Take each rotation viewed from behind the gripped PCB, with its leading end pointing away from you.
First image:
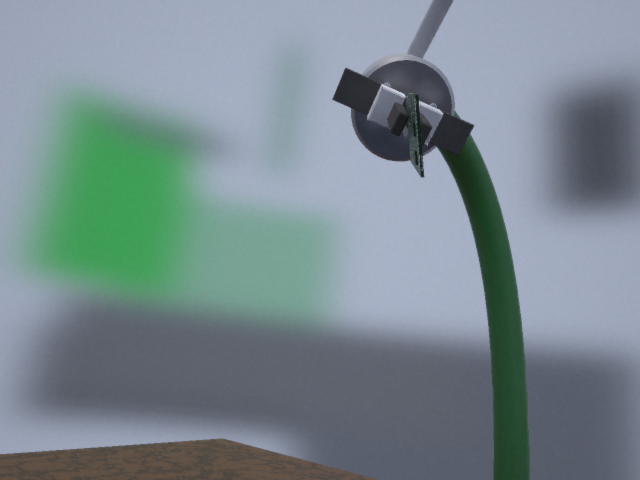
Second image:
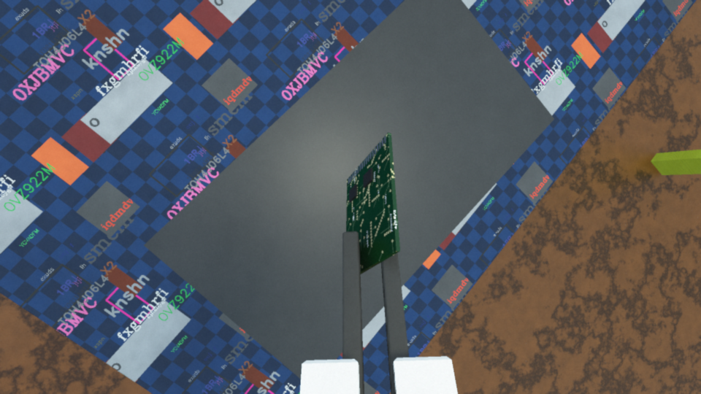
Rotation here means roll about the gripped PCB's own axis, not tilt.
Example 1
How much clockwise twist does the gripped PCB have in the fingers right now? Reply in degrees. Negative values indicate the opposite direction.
30.6
